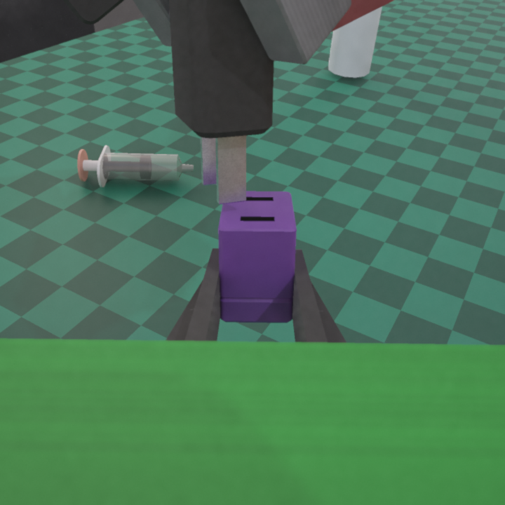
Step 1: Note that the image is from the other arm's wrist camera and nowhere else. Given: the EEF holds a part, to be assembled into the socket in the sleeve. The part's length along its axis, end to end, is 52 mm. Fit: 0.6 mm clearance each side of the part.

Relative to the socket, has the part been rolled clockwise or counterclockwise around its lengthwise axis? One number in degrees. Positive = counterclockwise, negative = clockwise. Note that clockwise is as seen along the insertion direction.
20.9
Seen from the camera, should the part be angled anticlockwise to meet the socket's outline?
No
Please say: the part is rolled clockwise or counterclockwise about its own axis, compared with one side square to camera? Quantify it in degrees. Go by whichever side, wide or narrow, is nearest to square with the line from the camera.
16.9° counterclockwise
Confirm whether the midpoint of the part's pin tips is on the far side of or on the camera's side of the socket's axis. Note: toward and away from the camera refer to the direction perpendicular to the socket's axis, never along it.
far side
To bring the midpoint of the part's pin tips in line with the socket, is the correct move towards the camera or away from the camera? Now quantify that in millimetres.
2 mm towards
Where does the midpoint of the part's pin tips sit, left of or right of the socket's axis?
left
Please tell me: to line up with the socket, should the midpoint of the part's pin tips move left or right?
right
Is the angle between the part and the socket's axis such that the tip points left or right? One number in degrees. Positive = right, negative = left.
-0.2
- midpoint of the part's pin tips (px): (223, 192)
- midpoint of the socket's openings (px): (257, 208)
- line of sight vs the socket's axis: 68.9°
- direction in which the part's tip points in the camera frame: [-0.01, 0.89, 0.45]
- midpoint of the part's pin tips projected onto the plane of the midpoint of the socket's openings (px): (223, 204)
